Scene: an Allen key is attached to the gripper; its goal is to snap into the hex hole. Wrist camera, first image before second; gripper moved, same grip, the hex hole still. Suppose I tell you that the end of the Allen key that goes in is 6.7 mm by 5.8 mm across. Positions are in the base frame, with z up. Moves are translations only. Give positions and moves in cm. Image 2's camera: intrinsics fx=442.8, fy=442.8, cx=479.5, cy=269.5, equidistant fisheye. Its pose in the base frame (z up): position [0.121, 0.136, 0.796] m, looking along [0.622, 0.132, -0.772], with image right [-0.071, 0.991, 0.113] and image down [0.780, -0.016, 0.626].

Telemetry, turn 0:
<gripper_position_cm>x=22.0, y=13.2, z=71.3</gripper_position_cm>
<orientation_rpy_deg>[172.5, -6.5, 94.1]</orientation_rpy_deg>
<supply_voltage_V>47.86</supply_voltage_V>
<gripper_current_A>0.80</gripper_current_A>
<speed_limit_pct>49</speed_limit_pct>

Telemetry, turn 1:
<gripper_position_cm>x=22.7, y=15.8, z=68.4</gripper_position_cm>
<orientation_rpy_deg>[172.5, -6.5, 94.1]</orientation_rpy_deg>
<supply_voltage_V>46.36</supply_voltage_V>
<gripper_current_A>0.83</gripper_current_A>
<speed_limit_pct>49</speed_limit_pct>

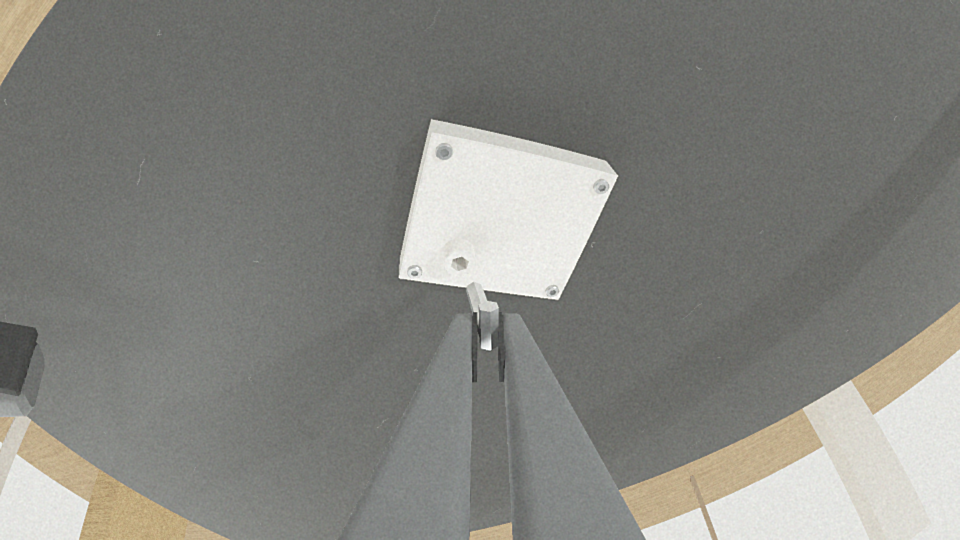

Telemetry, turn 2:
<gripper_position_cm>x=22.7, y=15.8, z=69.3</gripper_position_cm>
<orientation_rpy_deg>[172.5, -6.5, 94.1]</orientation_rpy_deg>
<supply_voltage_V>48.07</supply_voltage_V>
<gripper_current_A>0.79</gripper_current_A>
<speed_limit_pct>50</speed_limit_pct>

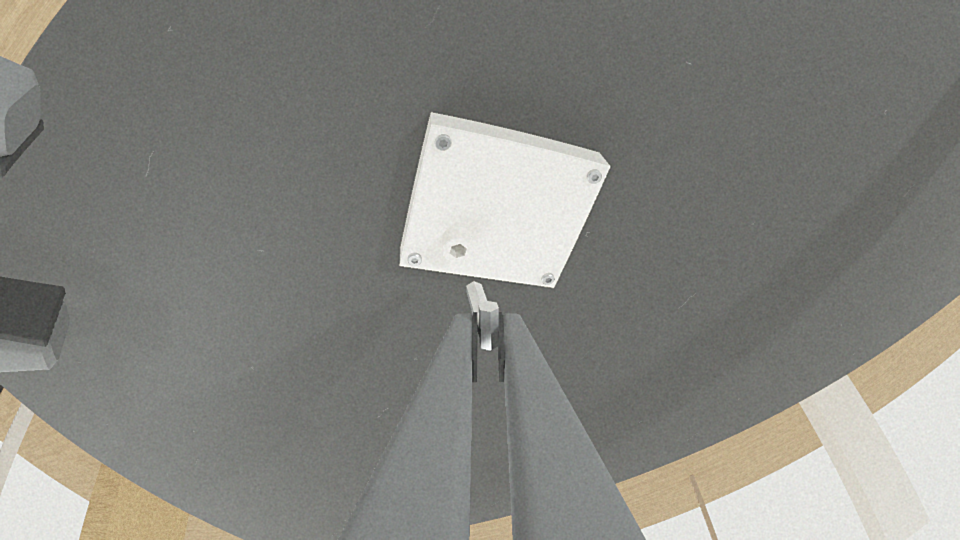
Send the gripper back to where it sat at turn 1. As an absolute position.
x=22.7, y=15.8, z=68.4
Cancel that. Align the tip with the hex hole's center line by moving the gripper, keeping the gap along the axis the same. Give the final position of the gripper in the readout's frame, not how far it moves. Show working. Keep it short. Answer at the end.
Now at x=22.7, y=15.8, z=69.3
Move by x=-1.0, y=-0.6, z=0.0
x: 22.7 - 1.0 = 21.7
y: 15.8 - 0.6 = 15.2
z: 69.3 + 0.0 = 69.3
Answer: x=21.7, y=15.2, z=69.3
